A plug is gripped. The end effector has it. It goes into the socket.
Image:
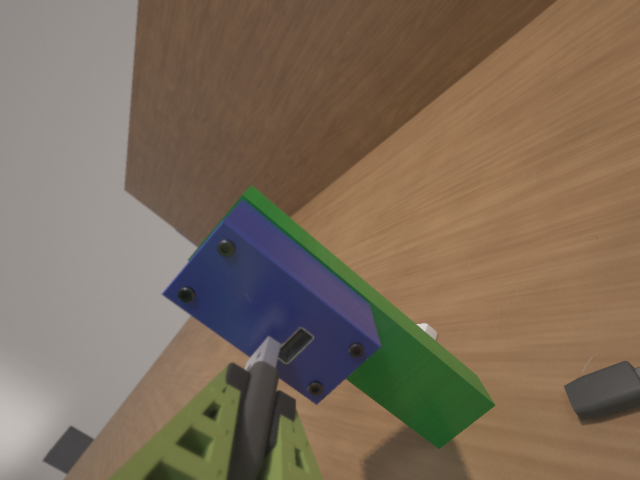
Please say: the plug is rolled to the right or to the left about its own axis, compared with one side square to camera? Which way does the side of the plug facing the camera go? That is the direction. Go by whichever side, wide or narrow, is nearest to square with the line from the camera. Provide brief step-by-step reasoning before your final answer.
Across its leading end, its midline runs from [257, 349] to [270, 356]
Square to the camera, that would run from [256, 351] to [271, 354]
So it's rolled about 21° to the right
Final answer: right
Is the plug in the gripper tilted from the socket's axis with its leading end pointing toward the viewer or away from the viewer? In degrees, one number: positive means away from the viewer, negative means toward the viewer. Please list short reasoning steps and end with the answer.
If it were straight, the plug would be seen about 36° from end-on
It's seen about 39° from end-on
Its tail end leans 39 - 36 = 3° away from the viewer, so its leading end points toward the viewer
Final answer: -3
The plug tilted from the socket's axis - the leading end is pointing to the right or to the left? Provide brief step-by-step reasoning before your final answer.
Leading end at [263, 352]
30 mm back along its center line: [239, 440]
If it were straight, that would be at [244, 436]
The difference has a component of 4.4 px to the left
At about 4.59 px/mm, that's 4.4 / 4.59 = 1.0 mm
Its tail end leans asin(1.0 / 30) = 2° that way, so its leading end points to the right
Final answer: right
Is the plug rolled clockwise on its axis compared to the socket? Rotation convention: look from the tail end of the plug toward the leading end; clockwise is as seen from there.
no
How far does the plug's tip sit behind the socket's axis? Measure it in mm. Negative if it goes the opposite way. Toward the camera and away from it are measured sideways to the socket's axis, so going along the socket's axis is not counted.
1.5
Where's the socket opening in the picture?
[293, 345]
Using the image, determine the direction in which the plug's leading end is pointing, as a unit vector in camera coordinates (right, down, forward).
[0.03, -0.35, 0.94]
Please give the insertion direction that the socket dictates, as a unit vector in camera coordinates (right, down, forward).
[-0.01, -0.32, 0.95]
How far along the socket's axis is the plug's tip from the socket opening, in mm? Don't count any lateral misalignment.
3.4 mm
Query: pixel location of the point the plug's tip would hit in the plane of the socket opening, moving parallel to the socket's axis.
[265, 346]
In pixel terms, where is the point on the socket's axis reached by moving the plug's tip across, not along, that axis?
[293, 352]
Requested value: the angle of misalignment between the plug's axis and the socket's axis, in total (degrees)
3
